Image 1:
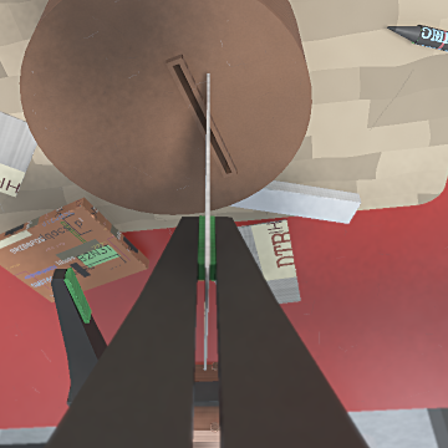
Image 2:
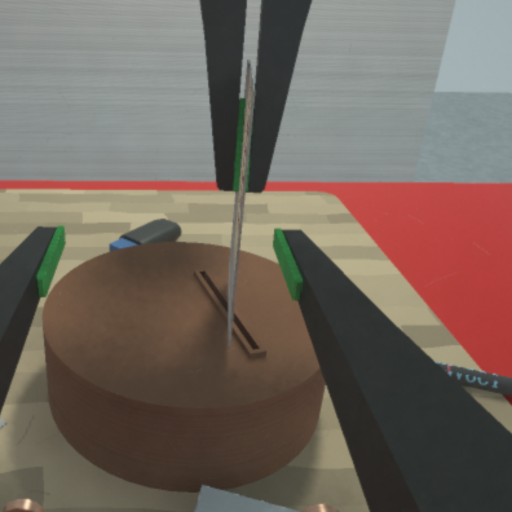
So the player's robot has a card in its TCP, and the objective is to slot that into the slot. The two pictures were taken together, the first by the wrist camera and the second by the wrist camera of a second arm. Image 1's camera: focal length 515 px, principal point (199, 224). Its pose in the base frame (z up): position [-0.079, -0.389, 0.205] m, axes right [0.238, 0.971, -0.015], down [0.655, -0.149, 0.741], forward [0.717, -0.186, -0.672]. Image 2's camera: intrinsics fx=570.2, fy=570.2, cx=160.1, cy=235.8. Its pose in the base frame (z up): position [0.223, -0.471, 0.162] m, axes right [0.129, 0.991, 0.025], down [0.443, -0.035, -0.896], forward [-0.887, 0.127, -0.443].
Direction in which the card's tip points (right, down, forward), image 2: [-0.03, 0.90, 0.44]
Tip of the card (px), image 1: (207, 134)
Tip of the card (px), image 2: (229, 303)
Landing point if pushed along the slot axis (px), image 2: (228, 309)
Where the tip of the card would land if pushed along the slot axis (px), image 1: (207, 129)
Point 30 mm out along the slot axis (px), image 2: (232, 237)
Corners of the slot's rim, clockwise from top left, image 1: (172, 66), (179, 63), (232, 172), (226, 174)
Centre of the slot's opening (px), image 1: (205, 124)
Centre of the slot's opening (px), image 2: (226, 306)
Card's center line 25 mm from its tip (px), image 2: (234, 245)
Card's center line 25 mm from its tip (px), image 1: (207, 177)
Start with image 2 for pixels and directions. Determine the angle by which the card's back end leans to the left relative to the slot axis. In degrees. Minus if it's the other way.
0.0
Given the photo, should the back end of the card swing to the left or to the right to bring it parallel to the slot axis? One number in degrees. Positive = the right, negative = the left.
0.0
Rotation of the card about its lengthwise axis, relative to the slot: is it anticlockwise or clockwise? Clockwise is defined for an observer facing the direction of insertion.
Clockwise
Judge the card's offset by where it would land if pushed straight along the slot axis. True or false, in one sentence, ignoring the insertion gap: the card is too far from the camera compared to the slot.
False, it is not too far from the camera.
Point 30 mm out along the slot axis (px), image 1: (204, 175)
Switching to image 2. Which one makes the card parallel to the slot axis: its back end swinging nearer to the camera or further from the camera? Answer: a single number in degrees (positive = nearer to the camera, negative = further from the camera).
0.0
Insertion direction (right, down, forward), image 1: [0.01, -0.74, 0.67]
